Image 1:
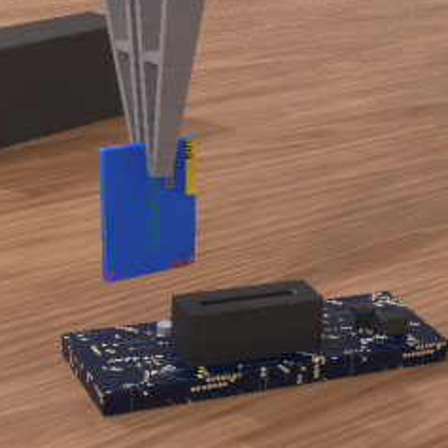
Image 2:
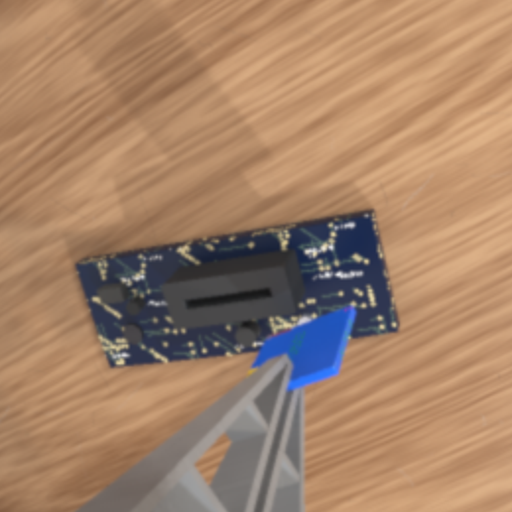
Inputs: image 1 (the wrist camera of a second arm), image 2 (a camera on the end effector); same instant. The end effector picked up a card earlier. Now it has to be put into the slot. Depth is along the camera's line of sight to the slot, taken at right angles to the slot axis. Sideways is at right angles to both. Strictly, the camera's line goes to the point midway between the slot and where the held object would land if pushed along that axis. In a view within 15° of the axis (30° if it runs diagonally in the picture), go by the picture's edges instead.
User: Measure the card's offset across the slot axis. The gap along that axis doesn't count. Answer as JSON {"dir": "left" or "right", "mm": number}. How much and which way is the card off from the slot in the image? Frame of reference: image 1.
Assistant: {"dir": "left", "mm": 24}

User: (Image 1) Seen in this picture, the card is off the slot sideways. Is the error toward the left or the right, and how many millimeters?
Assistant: Toward the left, 24 mm

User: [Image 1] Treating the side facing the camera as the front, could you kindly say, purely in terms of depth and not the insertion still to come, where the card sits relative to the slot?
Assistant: In front of it

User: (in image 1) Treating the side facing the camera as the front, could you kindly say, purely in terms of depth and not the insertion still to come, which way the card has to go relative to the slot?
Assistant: Toward the back

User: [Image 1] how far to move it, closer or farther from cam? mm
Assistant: farther, 1 mm

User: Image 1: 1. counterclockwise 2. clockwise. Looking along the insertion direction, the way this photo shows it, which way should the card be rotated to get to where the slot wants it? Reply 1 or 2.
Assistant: 2
